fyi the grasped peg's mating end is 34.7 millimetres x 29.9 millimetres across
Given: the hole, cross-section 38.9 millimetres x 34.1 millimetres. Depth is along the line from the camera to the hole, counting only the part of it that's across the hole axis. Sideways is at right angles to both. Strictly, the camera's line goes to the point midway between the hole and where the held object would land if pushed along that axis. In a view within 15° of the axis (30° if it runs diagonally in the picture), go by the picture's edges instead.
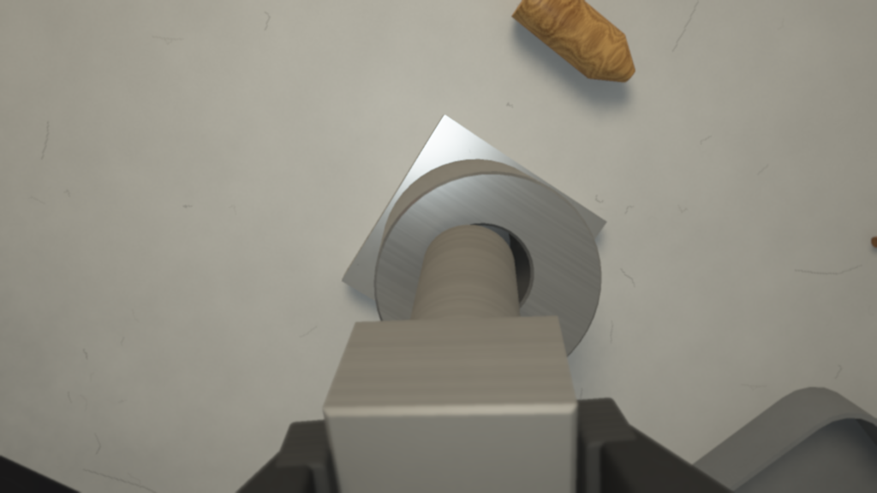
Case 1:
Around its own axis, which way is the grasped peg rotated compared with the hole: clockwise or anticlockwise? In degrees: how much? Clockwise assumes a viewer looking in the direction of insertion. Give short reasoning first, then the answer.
Across its tip, its midline runs from (423, 269) to (514, 265)
Matched to the hole, that would run from (430, 244) to (506, 290)
So it's rolled about 37° anticlockwise
Answer: Anticlockwise, 37°

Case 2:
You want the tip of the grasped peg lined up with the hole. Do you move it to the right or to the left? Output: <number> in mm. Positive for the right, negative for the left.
2.8

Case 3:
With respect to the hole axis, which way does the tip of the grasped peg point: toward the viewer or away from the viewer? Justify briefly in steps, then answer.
Tip at (468, 267)
50 mm back along its center line: (463, 352)
If it were straight, that would be at (486, 319)
The difference has a component of 24.4 px away from the viewer
At about 3.78 px/mm, that's 24.4 / 3.78 = 6.5 mm
Its tail end leans asin(6.5 / 50) = 7° that way, so its tip points toward the viewer
Answer: Toward

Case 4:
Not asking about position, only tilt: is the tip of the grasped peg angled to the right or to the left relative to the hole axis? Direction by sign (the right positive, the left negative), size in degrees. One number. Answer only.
10

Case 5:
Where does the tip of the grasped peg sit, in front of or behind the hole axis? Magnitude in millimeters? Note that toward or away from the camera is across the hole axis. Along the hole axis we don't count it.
In front, 5.6 mm

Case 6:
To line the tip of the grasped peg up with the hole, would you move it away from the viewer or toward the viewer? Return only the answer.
Away

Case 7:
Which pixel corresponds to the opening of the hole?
(480, 275)

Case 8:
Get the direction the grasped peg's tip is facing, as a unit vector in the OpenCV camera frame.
[0.08, -0.41, 0.91]

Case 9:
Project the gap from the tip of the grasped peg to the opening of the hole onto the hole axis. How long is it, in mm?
4.9 mm

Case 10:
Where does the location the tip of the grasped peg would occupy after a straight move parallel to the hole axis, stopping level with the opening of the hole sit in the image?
(467, 263)

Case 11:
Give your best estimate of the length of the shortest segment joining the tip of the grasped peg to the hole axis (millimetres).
6.3 mm
